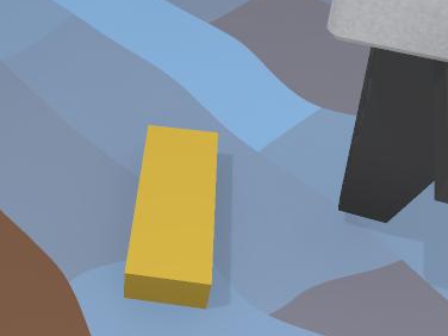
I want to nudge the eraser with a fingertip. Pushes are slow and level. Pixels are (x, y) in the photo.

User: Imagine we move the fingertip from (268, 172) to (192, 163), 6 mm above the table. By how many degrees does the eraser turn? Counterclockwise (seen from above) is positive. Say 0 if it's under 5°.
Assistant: 23

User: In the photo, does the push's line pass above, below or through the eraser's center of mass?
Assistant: Above it

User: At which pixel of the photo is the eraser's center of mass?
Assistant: (174, 208)

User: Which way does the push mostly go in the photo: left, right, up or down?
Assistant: left
